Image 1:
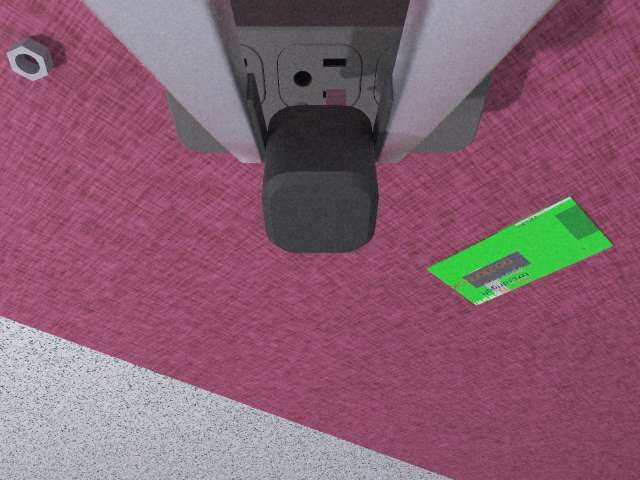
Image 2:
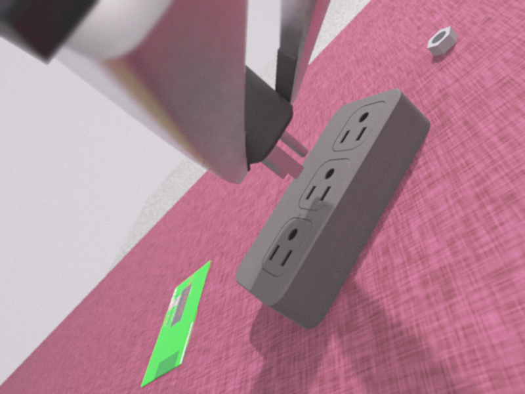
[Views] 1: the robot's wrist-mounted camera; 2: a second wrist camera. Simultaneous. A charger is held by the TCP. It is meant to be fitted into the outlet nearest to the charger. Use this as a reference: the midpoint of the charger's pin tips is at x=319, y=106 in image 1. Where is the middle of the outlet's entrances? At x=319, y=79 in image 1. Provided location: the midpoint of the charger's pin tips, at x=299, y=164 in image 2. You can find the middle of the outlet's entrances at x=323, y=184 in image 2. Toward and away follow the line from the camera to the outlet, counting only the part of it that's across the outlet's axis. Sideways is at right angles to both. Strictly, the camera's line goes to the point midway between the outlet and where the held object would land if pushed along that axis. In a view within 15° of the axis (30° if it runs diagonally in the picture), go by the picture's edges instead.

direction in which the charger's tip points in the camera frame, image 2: [0.76, 0.55, 0.35]
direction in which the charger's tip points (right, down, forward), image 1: [0.00, -0.77, 0.64]

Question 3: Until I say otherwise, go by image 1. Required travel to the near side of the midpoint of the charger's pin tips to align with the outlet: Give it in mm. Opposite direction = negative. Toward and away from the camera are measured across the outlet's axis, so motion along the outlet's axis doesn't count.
+0.3

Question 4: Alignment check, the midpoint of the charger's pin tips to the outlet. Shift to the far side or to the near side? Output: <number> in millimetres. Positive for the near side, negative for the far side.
+0.3
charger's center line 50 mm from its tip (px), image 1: x=320, y=219
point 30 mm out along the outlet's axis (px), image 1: x=319, y=134
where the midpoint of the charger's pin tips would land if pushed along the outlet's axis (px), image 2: x=322, y=183
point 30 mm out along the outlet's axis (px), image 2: x=275, y=145
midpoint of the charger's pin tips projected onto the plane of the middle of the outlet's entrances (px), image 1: x=319, y=79
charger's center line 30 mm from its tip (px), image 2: x=248, y=123
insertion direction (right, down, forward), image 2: [0.75, 0.56, 0.35]
